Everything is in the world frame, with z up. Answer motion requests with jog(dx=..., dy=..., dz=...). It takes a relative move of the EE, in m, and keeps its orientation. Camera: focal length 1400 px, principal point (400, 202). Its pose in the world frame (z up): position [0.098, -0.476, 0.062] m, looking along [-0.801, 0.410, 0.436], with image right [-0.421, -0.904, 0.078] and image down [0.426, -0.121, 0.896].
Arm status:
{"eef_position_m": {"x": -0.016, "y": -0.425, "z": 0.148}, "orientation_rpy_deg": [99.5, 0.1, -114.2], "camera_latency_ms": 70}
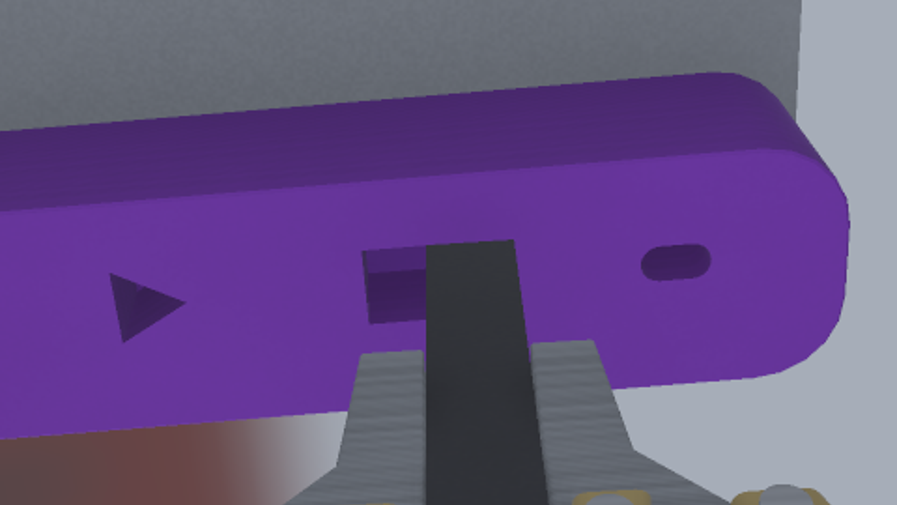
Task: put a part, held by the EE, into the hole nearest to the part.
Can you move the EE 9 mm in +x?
jog(dx=0.009, dy=0.000, dz=0.000)
